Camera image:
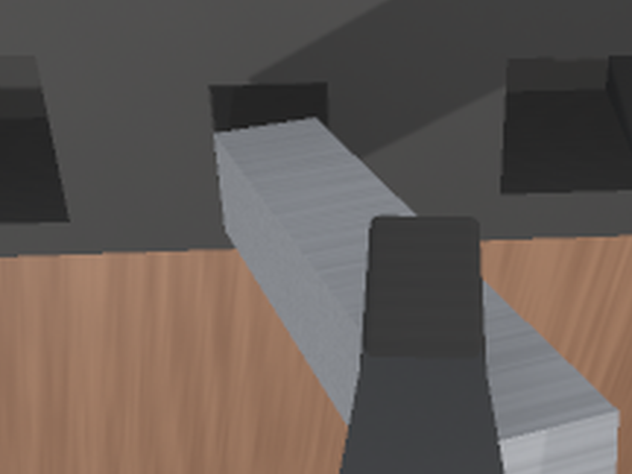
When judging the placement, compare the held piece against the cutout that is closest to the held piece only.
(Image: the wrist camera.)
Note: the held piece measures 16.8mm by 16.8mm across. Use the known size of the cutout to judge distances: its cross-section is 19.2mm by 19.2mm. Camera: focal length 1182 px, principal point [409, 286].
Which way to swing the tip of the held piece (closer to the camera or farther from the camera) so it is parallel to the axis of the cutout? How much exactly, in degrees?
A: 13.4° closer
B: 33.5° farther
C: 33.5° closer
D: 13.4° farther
A
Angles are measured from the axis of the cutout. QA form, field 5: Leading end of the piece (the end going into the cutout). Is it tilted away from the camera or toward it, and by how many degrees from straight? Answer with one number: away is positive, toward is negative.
13.4°
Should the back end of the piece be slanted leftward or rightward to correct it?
It should be slanted leftward.
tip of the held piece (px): [270, 174]
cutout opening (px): [272, 136]
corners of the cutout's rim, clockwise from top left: [210, 87], [325, 84], [330, 181], [221, 185]
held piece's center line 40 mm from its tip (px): [346, 269]
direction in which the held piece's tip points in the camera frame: [-0.36, -0.40, 0.84]
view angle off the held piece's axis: 24.0°
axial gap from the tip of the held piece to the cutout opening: 12.7 mm
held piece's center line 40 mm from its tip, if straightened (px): [259, 327]
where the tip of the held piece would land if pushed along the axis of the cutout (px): [272, 135]
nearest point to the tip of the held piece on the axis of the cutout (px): [269, 174]
